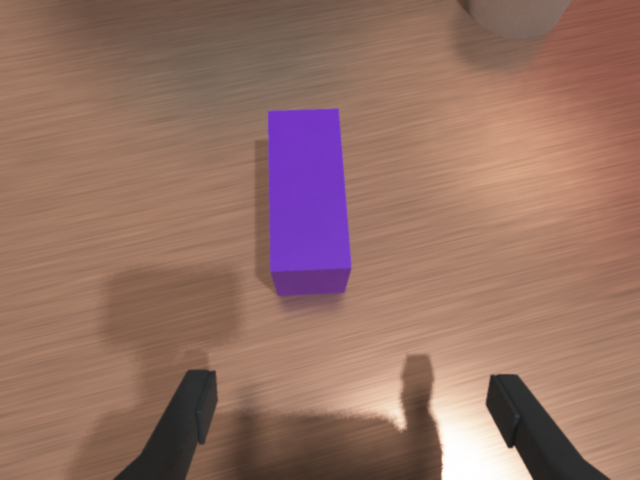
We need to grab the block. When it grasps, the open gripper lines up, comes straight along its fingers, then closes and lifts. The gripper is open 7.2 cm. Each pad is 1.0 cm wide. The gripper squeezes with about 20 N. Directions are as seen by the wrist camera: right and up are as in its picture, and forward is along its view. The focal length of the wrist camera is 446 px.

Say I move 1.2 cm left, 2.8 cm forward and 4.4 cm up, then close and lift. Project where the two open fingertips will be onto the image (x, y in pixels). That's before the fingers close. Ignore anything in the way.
(200, 224) and (419, 228)

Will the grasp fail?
No

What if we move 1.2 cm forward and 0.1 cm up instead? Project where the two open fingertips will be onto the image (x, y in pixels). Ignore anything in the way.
(226, 369) and (472, 372)
